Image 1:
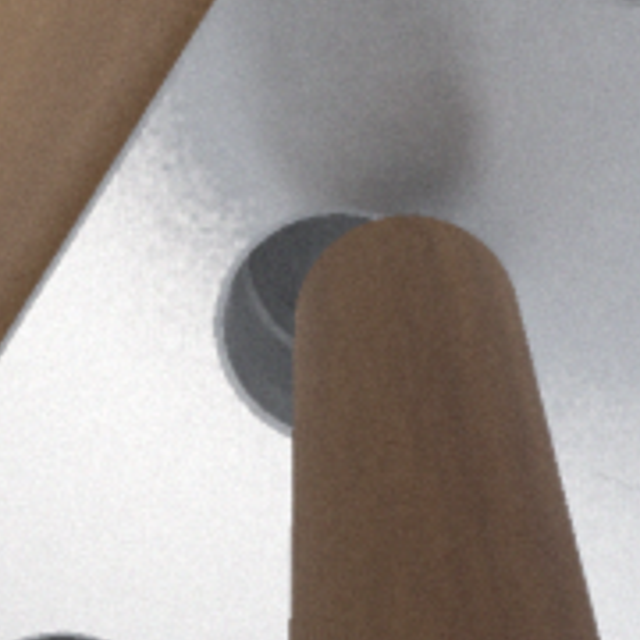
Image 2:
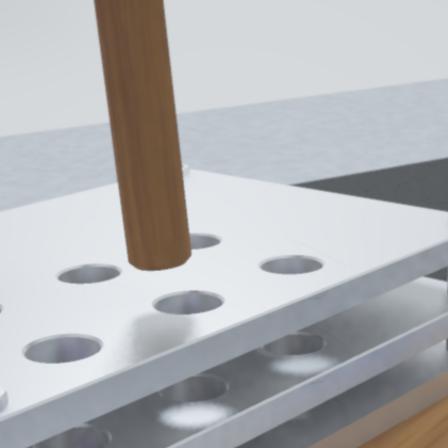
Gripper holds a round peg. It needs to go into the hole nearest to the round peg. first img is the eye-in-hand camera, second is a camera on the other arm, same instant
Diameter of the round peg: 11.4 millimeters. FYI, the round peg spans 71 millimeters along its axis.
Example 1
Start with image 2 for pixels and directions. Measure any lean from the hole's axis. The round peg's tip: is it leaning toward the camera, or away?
toward
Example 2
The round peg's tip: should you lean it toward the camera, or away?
away
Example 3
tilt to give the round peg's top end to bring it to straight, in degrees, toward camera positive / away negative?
+2°
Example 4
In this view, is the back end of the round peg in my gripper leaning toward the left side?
Yes
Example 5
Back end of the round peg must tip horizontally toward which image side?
Right
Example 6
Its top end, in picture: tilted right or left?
left
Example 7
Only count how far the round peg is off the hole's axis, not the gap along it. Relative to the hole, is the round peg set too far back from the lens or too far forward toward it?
Too far forward toward the lens, 1.5 mm.
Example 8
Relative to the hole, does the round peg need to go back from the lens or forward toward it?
Back from the lens, 1.5 mm.
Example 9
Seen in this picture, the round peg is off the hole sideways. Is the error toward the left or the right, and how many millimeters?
Toward the left, 4.5 mm
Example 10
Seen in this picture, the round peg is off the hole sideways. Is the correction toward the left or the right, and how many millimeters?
Toward the right, 4.5 mm
